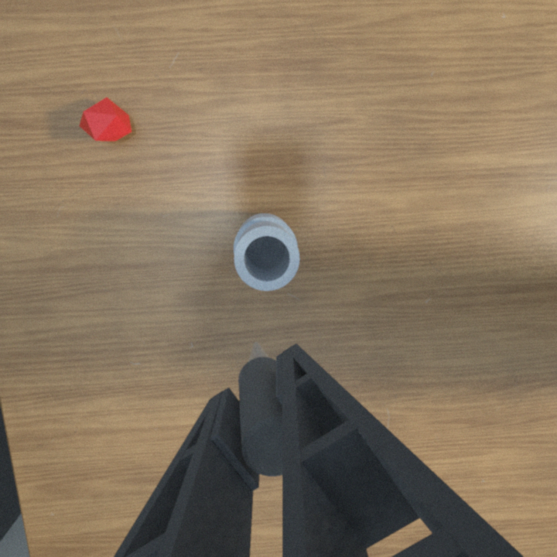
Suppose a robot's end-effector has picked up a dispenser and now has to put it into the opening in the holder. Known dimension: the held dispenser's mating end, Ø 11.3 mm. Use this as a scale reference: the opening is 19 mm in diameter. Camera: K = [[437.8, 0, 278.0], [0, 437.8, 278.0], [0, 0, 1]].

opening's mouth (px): (267, 258)
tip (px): (256, 344)
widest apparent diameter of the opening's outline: 46 px
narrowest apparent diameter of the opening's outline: 45 px
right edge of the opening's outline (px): (289, 258)
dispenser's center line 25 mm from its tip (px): (260, 370)
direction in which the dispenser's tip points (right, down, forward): [-0.11, -0.18, 0.98]
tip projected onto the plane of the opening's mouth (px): (256, 326)
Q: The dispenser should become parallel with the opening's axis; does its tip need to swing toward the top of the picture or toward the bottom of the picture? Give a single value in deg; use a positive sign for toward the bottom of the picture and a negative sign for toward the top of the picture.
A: 0
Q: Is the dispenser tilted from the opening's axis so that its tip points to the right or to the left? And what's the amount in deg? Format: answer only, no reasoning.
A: 4° left
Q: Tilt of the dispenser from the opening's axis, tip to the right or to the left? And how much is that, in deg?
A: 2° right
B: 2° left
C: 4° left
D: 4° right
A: C
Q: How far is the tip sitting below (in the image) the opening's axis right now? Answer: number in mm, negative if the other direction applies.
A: 29.1
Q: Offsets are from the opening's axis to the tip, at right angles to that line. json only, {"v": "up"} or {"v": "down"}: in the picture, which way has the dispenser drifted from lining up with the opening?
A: {"v": "down"}
